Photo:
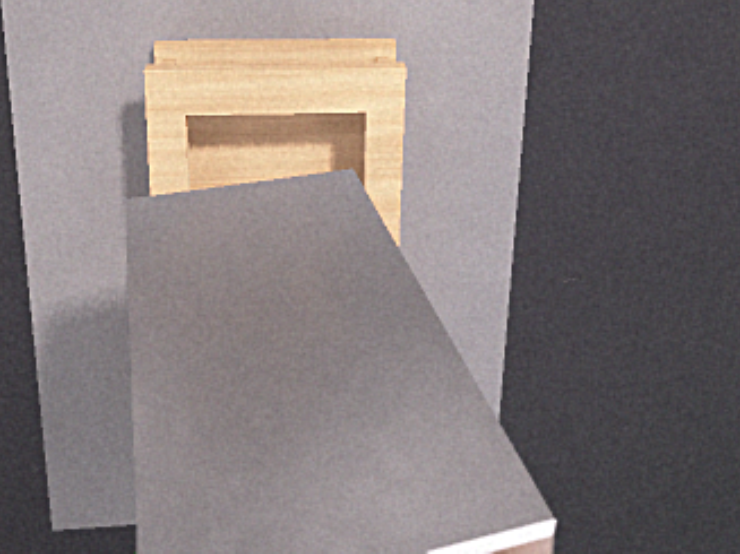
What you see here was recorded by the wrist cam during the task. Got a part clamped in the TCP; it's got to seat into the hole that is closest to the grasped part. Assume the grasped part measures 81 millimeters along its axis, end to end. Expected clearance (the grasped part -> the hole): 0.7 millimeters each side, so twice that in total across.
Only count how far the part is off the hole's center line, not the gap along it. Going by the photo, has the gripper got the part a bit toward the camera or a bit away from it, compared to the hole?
A bit toward the camera, 8.0 mm.

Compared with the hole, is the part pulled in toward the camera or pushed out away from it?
Pulled in

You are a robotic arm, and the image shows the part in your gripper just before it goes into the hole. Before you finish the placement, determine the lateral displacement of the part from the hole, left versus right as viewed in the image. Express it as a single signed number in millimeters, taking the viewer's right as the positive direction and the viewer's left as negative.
-5.8 mm

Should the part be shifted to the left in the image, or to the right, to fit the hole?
It should be shifted to the right.

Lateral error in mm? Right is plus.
-5.8 mm

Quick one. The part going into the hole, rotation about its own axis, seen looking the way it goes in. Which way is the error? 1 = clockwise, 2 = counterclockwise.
2

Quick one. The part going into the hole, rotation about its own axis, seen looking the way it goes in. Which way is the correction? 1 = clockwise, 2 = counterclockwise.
1

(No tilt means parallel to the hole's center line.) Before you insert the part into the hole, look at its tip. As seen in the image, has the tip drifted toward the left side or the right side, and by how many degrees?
The left side, 10 degrees

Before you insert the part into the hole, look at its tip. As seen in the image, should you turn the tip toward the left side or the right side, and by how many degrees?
The right side, 10 degrees
